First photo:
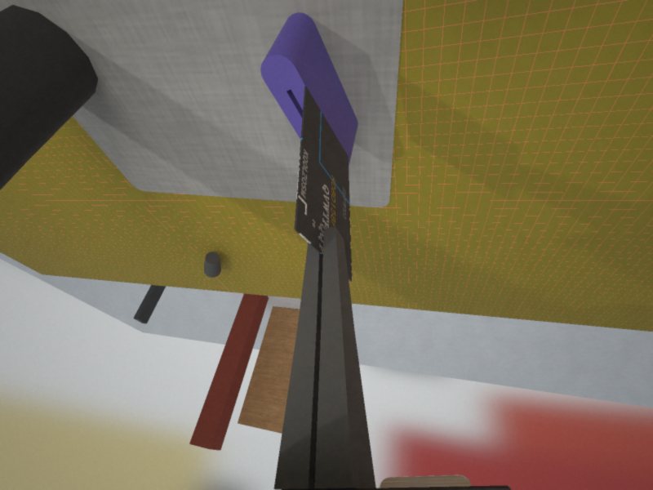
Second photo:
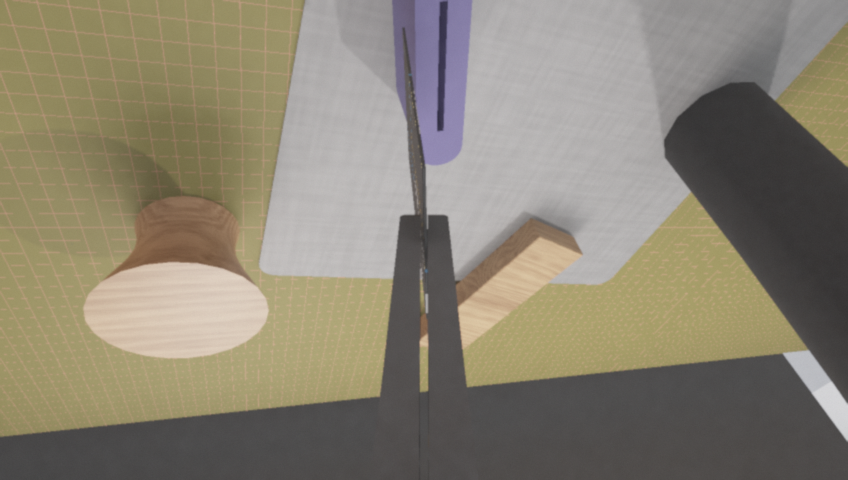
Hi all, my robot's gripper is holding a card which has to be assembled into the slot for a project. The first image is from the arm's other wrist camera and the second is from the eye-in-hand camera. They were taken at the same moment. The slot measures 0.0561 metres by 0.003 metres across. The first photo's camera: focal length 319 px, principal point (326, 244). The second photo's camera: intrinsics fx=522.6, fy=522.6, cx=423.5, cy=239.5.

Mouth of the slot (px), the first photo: (312, 131)
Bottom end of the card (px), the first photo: (328, 125)
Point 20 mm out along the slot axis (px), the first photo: (304, 153)
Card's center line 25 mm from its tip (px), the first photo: (328, 157)
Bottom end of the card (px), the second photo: (406, 98)
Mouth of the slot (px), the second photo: (441, 73)
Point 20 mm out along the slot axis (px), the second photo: (455, 102)
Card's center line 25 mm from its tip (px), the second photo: (411, 132)
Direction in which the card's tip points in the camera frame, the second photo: [-0.08, -0.67, 0.74]
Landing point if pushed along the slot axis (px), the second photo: (403, 88)
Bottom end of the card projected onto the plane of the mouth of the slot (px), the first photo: (331, 117)
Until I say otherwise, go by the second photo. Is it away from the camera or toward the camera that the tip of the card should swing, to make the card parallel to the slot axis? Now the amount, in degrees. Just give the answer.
Toward, 10°
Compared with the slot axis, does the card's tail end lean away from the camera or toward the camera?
Toward
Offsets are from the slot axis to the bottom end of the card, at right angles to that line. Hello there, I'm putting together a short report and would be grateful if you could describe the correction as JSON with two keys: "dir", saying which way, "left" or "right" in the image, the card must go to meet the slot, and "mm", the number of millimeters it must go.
{"dir": "right", "mm": 16.1}
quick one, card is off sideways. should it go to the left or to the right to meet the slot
to the right
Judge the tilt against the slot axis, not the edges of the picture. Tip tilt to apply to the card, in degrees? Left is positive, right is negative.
+5°
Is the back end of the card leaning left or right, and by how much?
Left, 5°
